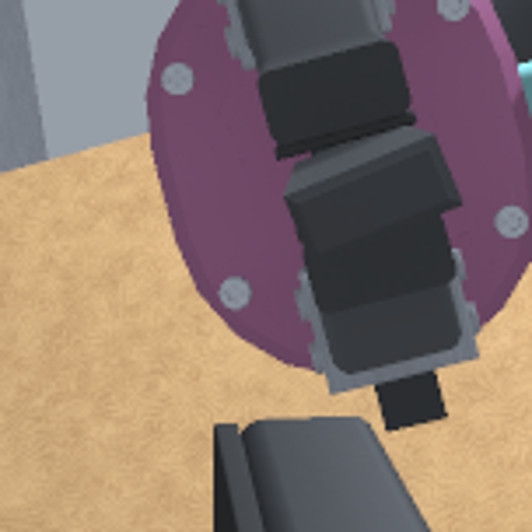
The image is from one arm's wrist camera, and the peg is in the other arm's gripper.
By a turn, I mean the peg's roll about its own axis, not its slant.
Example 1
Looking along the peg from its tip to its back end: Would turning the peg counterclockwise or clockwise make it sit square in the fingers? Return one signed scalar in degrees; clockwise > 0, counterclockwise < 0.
8

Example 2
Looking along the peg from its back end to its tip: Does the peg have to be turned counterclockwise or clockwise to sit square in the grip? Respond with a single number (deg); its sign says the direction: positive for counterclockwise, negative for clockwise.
8

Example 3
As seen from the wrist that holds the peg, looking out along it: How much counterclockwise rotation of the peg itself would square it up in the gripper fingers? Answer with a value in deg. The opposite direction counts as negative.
8
